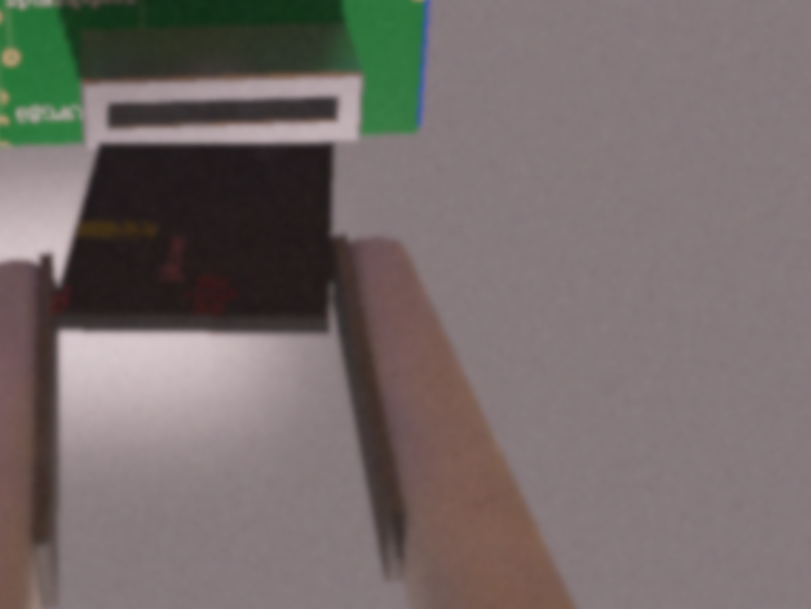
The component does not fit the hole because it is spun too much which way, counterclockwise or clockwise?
counterclockwise

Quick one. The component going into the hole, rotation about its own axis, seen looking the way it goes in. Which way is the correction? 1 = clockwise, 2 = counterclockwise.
1

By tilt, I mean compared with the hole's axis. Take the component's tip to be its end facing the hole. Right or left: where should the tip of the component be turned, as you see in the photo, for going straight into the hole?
left

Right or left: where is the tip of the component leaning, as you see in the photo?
right

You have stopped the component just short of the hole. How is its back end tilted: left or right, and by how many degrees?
Left, 8°

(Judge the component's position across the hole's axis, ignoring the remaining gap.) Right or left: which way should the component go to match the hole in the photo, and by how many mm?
Right, 1.3 mm

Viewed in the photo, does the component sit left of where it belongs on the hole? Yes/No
Yes

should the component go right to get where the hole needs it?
yes
